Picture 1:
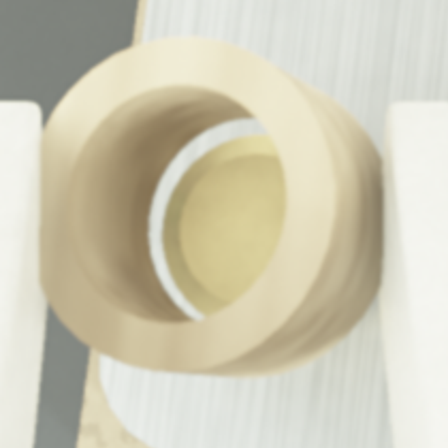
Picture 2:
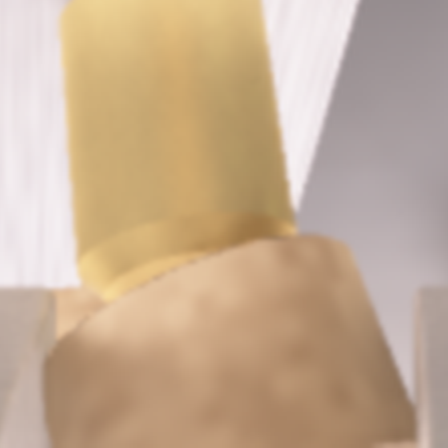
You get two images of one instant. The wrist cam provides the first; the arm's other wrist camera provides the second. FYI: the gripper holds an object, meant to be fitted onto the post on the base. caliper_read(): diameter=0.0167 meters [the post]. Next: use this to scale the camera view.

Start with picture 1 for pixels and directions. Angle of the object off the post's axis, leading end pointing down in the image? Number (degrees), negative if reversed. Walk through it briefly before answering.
Leading end at [248, 225]
10 mm back along its center line: [201, 211]
If it were straight, that would be at [228, 208]
The difference has a component of 1.5 px down in the image
At about 13.17 px/mm, that's 1.5 / 13.17 = 0.1 mm
Its rear end leans asin(0.1 / 10) = 1° that way, so its leading end points up in the image
Final answer: -1
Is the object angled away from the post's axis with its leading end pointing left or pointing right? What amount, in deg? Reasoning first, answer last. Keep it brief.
Leading end at [248, 225]
10 mm back along its center line: [201, 211]
If it were straight, that would be at [228, 208]
The difference has a component of 27.9 px left
At about 13.11 px/mm, that's 27.9 / 13.11 = 2.1 mm
Its rear end leans asin(2.1 / 10) = 12° that way, so its leading end points right
Final answer: right, 12 degrees
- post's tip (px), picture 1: [255, 229]
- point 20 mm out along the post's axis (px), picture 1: [213, 194]
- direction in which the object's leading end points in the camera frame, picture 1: [0.38, 0.12, 0.92]
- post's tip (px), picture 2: [191, 282]
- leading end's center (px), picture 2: [197, 319]
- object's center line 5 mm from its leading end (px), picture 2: [219, 386]
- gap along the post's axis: 2.7 mm
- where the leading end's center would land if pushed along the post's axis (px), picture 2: [193, 282]
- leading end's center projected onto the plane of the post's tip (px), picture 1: [253, 230]
